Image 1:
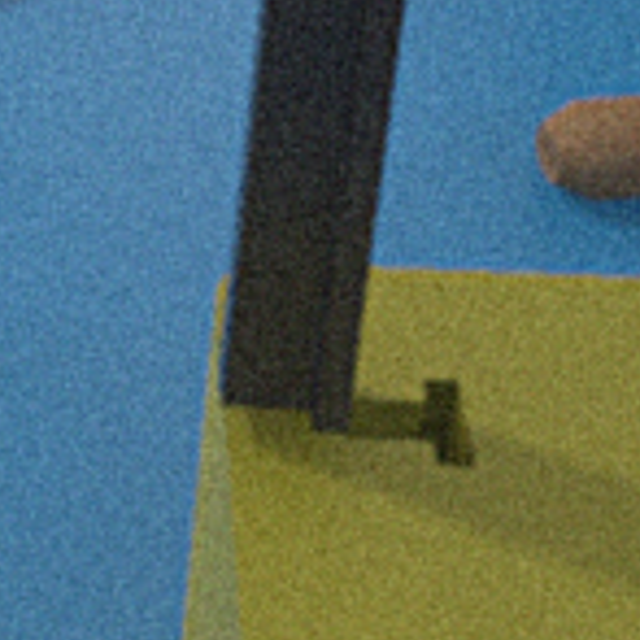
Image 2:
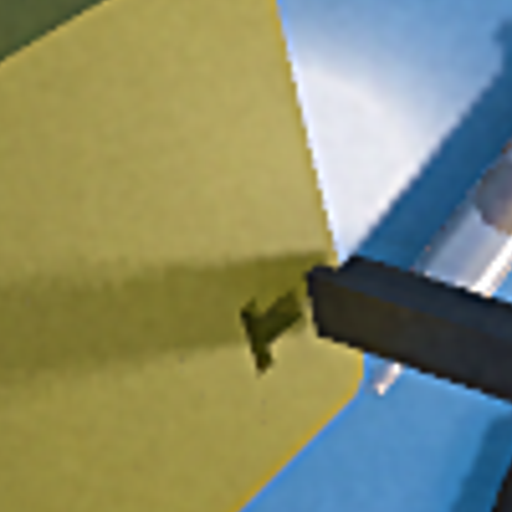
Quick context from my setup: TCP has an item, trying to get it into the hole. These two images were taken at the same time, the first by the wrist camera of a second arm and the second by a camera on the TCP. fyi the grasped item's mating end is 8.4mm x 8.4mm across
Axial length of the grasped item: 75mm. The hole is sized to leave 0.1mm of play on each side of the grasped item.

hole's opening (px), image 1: (404, 420)
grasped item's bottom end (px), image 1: (280, 393)
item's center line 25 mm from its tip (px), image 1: (321, 64)
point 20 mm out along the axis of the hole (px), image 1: (438, 180)
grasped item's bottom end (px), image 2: (333, 285)
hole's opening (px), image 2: (273, 322)
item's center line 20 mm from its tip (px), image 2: (481, 333)
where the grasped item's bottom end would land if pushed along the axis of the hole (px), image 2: (321, 283)
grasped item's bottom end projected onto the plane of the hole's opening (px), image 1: (277, 413)
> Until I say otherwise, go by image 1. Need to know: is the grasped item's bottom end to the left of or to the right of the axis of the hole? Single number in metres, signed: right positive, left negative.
-0.0085
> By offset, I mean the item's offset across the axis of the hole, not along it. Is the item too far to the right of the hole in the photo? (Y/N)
N
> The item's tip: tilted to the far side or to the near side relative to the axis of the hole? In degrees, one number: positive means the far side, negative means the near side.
-6
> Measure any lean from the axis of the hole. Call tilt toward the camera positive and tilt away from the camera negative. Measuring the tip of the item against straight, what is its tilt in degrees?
+6°
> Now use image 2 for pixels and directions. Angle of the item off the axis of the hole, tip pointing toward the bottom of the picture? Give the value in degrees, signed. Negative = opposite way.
-5
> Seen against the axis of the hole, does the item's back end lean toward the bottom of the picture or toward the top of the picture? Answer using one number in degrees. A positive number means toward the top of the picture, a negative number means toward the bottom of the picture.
-5
